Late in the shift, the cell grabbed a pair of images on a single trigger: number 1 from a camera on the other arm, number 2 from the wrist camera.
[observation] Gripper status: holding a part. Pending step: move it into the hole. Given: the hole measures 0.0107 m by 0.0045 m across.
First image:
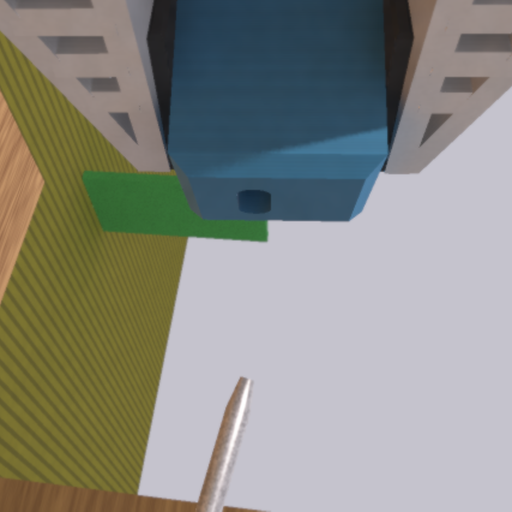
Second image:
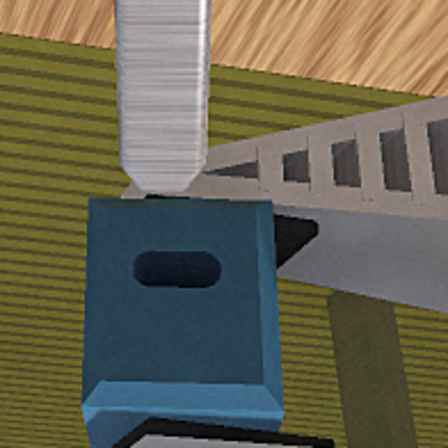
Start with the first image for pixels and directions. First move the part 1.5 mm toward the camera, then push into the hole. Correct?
Not yet. Tilt the part's rear end 15.1° right, pivoting on its leading end. Then make that move, and slide it straight in.

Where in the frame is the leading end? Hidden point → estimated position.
x=247, y=379

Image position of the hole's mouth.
x=254, y=202

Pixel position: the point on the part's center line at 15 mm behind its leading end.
x=212, y=500

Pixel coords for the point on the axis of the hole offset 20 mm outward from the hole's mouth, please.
x=250, y=353

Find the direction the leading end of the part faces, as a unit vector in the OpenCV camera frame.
[0.30, -0.92, 0.25]

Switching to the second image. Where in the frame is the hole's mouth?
x=176, y=269

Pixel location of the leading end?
x=162, y=185

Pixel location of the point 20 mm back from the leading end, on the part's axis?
x=162, y=49

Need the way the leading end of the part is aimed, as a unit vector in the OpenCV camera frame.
[0.06, 0.76, 0.65]

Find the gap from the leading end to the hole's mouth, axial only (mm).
23.1 mm

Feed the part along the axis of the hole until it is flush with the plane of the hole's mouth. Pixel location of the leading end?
x=164, y=266

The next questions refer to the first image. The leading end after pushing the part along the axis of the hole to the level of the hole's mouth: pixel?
x=252, y=205

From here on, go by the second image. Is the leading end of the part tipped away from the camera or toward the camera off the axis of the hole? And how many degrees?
Toward, 15.1°

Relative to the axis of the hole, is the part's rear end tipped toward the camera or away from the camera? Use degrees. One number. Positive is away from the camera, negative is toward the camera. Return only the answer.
15.1
